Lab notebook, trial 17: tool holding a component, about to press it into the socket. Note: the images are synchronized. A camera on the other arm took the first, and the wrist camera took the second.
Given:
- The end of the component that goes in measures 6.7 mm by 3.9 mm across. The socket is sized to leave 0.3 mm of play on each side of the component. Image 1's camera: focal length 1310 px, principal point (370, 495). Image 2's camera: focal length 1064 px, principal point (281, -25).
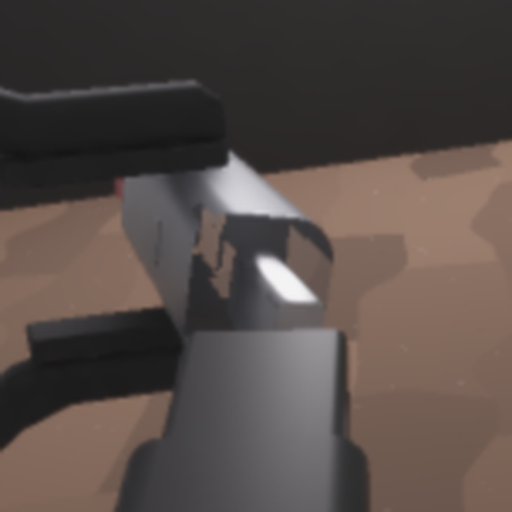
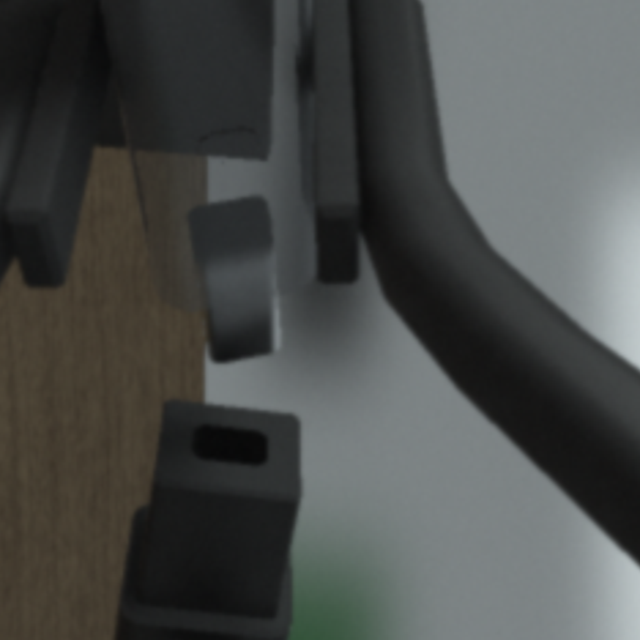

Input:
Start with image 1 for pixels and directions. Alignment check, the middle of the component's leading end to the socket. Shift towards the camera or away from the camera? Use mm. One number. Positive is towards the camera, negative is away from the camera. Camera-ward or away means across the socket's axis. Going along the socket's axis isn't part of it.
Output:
0.2
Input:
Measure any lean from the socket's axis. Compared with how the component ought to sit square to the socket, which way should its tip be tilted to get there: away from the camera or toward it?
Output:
Away from the camera
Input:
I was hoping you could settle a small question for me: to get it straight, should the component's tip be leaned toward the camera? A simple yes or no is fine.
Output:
No
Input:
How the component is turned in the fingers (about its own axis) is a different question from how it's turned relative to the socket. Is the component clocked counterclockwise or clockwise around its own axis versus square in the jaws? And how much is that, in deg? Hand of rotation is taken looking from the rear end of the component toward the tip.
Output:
12 degrees counterclockwise
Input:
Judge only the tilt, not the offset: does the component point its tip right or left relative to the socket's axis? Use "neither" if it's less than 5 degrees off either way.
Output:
right
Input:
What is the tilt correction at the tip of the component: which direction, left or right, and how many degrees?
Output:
Left, 15°
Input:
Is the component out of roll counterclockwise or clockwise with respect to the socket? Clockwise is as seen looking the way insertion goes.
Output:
counterclockwise
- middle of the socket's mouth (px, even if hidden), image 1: (272, 414)
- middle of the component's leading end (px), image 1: (297, 342)
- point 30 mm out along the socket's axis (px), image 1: (294, 231)
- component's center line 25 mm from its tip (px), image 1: (233, 264)
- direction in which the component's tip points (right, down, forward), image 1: [0.28, 0.39, -0.88]
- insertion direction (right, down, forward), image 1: [0.00, 0.59, -0.81]
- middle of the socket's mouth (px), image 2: (230, 444)
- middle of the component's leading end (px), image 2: (242, 341)
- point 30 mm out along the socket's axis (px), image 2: (279, 165)
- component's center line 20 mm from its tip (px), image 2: (226, 192)
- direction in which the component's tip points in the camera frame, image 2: [0.04, 0.80, 0.60]
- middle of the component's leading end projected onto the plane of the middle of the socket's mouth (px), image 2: (226, 434)
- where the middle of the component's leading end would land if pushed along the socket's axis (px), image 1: (289, 418)
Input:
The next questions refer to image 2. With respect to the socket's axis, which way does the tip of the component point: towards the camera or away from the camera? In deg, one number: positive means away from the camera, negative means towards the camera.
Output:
18
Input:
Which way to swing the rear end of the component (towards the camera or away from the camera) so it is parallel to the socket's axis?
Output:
away
